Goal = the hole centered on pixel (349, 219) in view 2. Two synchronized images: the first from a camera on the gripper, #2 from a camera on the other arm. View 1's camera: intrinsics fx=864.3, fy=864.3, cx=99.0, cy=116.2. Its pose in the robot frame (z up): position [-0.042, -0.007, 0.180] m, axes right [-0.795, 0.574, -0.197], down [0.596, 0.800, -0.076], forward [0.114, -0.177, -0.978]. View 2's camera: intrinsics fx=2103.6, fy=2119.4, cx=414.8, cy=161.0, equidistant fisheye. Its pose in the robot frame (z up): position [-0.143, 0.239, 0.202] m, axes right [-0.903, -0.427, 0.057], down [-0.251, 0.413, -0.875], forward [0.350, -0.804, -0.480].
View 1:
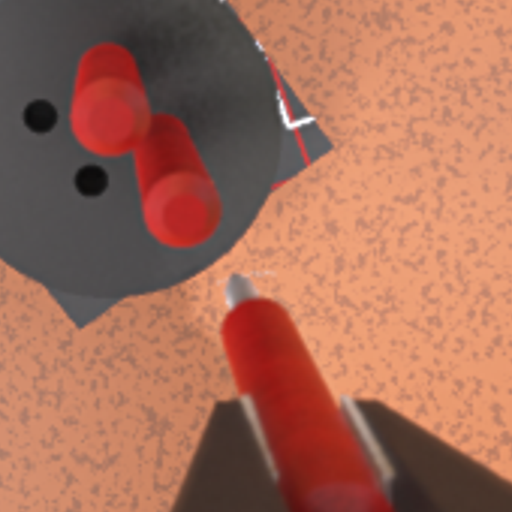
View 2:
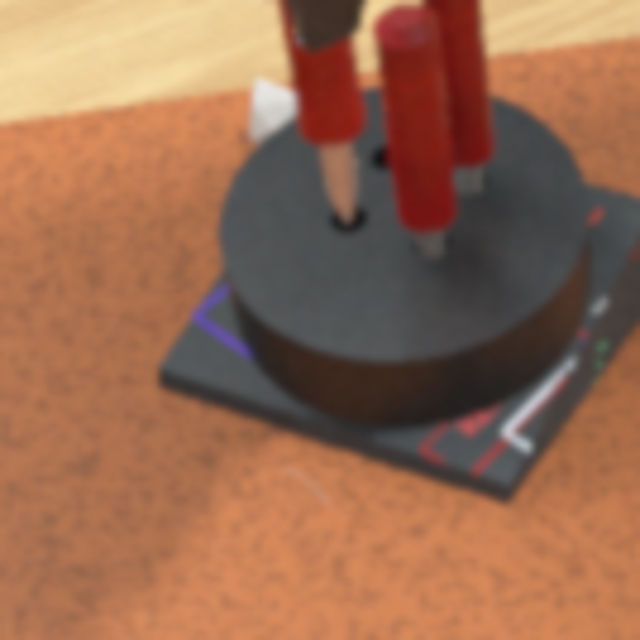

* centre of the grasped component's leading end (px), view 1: (233, 273)
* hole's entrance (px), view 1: (91, 180)
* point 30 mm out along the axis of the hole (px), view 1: (89, 235)
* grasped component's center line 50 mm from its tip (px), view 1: (313, 467)
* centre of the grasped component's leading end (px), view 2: (348, 221)
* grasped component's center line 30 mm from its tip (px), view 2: (324, 71)
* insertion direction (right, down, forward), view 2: [0.09, 0.69, 0.72]
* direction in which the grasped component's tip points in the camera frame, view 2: [0.09, 0.69, 0.72]
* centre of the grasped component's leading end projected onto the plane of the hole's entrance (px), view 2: (365, 328)
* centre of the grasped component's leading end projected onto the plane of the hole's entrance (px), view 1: (212, 223)
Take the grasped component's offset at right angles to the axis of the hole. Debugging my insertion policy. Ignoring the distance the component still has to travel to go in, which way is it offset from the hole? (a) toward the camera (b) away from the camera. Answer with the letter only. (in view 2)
a
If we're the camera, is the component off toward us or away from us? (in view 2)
toward us
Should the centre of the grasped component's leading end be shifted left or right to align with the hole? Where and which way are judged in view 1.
left
